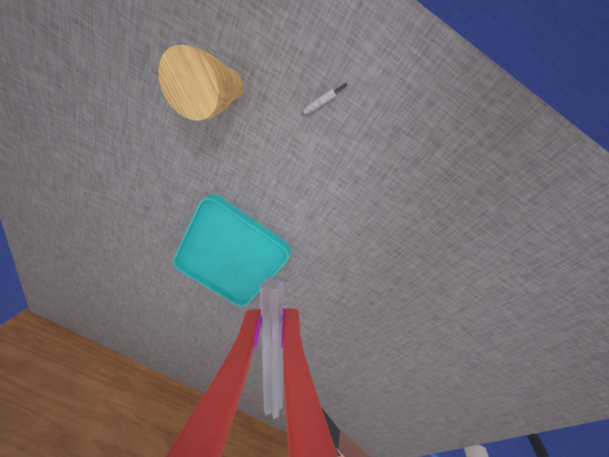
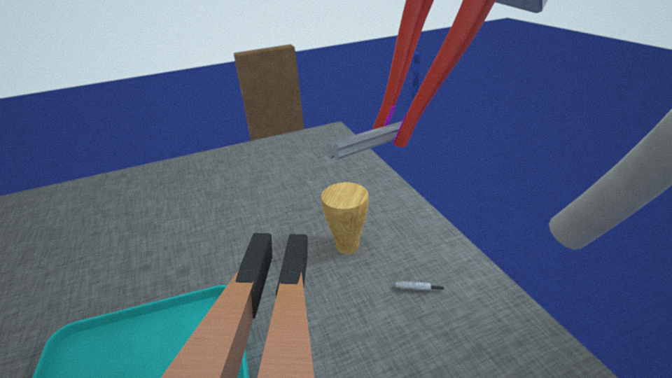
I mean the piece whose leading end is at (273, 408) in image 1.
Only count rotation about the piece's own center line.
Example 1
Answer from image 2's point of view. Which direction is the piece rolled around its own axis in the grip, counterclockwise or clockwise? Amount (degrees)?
22° clockwise

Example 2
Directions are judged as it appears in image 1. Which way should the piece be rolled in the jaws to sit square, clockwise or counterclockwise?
clockwise

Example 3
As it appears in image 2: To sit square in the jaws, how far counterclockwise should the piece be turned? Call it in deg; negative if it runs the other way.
22

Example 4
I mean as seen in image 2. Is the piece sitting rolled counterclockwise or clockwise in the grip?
clockwise
